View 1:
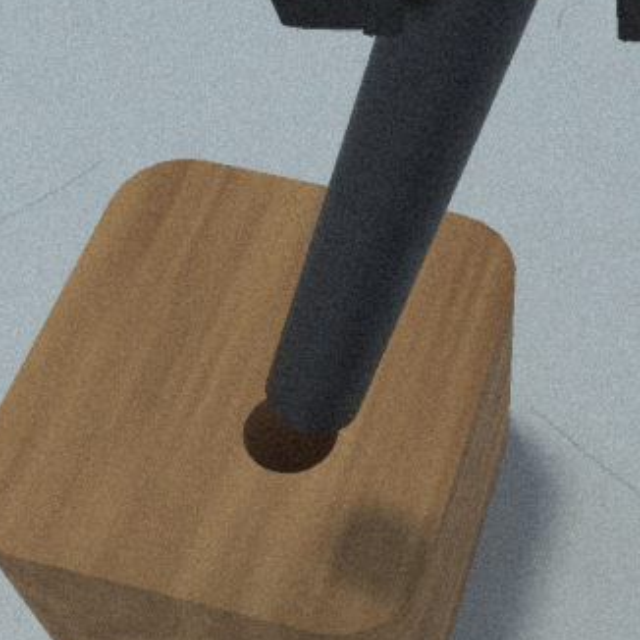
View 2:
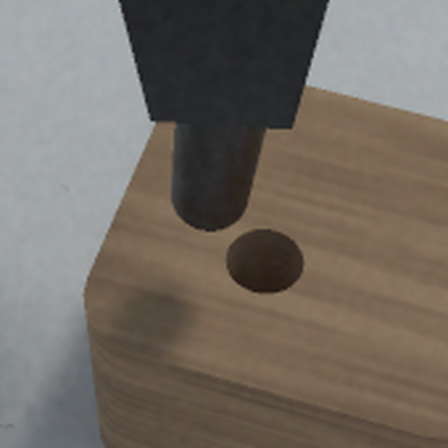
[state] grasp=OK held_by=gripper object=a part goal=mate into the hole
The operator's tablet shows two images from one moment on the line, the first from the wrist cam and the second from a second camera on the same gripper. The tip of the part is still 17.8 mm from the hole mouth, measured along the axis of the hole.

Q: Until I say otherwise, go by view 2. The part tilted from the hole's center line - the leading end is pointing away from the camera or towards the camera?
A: Away

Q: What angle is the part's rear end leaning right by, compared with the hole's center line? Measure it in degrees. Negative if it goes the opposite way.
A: 3

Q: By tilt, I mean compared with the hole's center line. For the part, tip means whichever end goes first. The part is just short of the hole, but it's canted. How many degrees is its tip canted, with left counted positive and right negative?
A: +3°

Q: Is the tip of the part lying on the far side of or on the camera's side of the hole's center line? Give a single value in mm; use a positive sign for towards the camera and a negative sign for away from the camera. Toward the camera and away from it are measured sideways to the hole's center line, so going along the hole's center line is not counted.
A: 5

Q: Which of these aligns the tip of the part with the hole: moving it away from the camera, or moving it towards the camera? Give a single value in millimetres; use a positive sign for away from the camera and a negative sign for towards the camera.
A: 5

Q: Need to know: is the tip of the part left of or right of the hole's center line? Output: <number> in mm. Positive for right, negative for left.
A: -7

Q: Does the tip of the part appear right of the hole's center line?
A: No
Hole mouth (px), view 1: (290, 431)
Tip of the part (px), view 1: (313, 392)
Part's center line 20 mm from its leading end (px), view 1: (372, 237)
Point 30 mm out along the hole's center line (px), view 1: (243, 231)
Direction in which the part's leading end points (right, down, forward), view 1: [-0.30, 0.53, 0.79]
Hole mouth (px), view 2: (264, 261)
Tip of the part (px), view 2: (209, 194)
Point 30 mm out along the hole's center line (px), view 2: (288, 79)
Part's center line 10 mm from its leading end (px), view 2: (215, 156)
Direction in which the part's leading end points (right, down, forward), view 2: [-0.06, 0.22, 0.97]
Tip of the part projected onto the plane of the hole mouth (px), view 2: (205, 290)
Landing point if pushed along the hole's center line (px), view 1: (333, 494)

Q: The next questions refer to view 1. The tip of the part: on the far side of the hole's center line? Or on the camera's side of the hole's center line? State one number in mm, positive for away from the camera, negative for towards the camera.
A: -8
